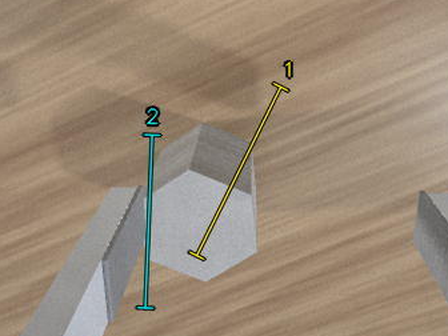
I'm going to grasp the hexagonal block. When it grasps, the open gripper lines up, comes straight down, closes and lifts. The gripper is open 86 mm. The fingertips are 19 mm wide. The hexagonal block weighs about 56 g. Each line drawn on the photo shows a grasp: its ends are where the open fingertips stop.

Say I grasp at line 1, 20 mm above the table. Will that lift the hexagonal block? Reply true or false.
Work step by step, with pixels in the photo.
Open fingertips: (196, 255) and (280, 87)
Way in: clear.
The fingers overlap it by 22 mm from their tips.
Width at the pads: 41 mm
Once gripped, the pads press on it head-on.
Weight: about 56 g
Center of mass: (204, 195), 9 mm horizontally from the middle of where it's gripped
The pads can hold that.
Answer: true
